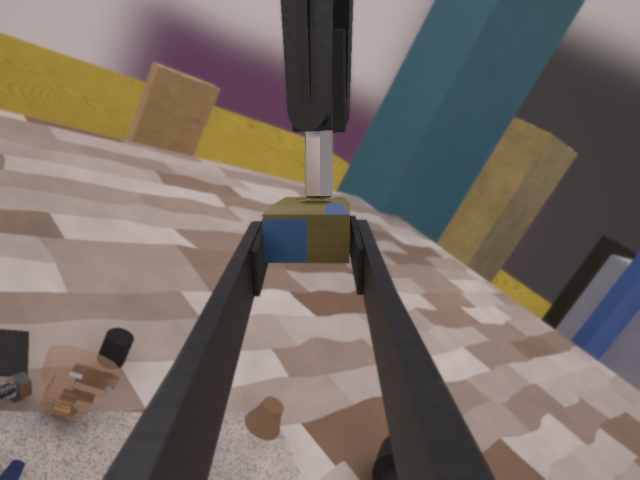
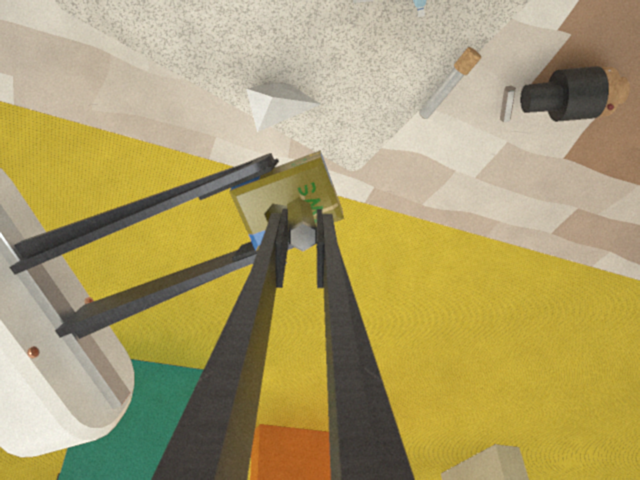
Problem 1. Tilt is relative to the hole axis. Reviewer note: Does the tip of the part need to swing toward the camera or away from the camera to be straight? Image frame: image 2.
The tip needs to swing 2° toward the camera.
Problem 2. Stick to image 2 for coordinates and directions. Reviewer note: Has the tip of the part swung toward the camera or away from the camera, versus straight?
The tip has swung 2° away from the camera.
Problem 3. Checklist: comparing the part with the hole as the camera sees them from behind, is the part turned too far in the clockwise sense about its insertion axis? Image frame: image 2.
Yes
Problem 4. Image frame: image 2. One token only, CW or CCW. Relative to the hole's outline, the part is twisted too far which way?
CW
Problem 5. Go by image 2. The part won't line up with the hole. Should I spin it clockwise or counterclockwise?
Spin it 21° counterclockwise.
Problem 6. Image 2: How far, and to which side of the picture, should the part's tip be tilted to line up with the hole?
4° to the right
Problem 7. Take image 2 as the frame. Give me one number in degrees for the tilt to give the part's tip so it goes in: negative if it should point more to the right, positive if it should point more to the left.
-4°
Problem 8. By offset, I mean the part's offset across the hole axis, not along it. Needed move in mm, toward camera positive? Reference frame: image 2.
-3.7 mm
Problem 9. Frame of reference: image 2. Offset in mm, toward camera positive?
3.7 mm
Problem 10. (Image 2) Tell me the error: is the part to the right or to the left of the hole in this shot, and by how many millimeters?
To the right, 7.0 millimeters
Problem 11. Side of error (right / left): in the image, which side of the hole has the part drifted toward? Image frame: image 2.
Right
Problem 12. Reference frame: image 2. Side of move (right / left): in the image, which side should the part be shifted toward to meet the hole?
Left
